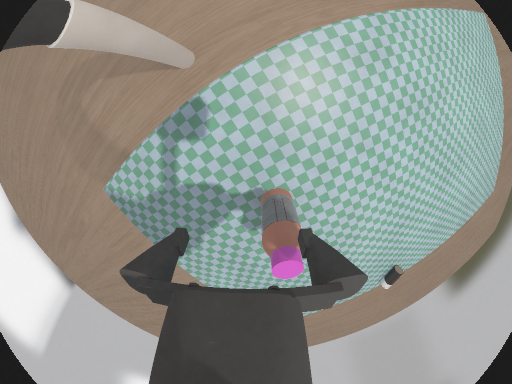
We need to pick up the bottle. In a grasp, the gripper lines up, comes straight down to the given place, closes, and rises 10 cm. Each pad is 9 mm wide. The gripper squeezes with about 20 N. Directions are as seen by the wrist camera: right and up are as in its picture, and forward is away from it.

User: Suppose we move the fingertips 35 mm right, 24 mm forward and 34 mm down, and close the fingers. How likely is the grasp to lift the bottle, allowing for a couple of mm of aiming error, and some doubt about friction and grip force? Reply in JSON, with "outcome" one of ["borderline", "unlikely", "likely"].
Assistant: {"outcome": "likely"}
